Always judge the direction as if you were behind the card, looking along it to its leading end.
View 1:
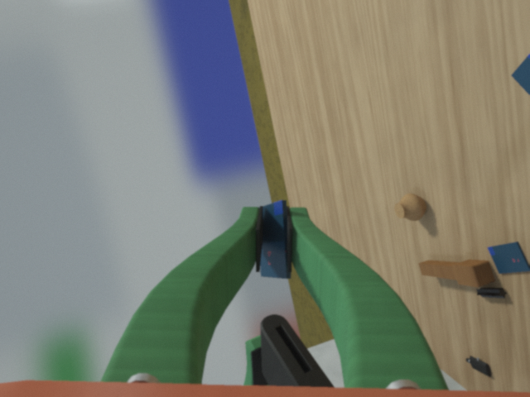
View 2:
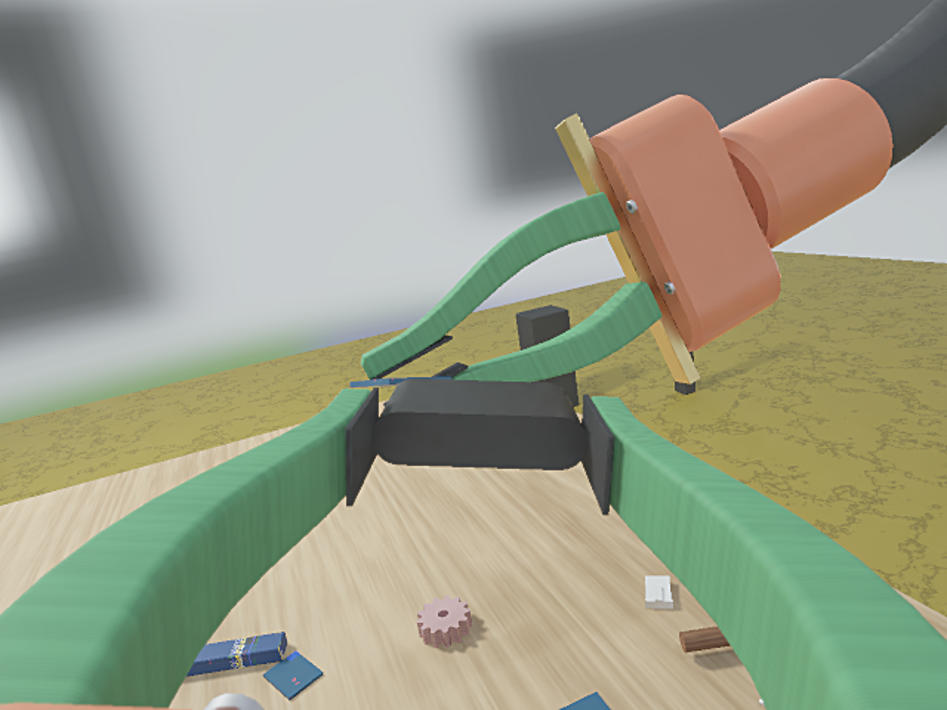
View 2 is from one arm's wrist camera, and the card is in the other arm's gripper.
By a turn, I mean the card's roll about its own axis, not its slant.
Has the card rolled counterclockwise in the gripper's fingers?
yes
